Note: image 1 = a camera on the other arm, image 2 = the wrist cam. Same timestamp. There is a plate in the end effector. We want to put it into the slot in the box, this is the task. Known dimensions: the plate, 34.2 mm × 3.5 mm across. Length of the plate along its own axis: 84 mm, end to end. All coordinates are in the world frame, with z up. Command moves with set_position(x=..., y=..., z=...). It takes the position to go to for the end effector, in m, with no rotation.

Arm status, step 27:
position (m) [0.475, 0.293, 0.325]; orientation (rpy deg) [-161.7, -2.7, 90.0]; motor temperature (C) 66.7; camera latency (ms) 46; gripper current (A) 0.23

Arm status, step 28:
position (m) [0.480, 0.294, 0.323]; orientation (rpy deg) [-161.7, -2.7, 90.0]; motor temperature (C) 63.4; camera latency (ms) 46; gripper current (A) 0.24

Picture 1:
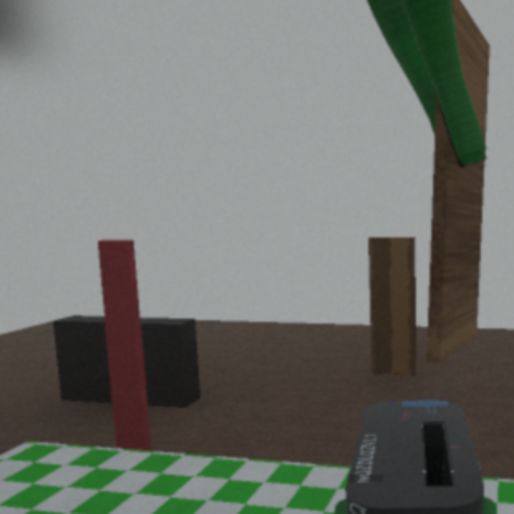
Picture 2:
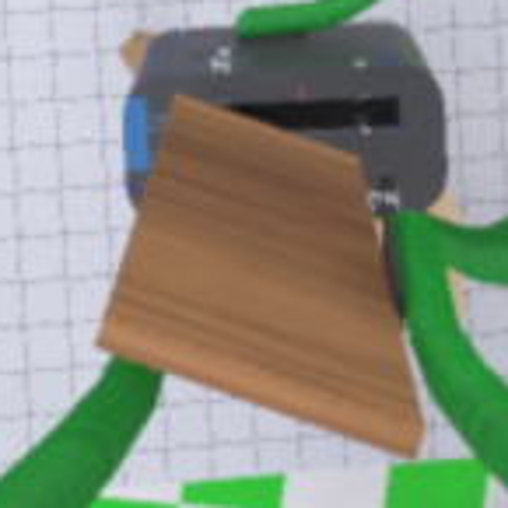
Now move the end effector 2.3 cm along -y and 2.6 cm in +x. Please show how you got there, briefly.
Now at [0.480, 0.294, 0.323]
Move by [0.026, -0.023, 0.000]
x: 0.480 + 0.026 = 0.506
y: 0.294 - 0.023 = 0.271
z: 0.323 + 0.000 = 0.323
=> set_position(x=0.506, y=0.271, z=0.323)
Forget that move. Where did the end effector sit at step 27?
[0.475, 0.293, 0.325]
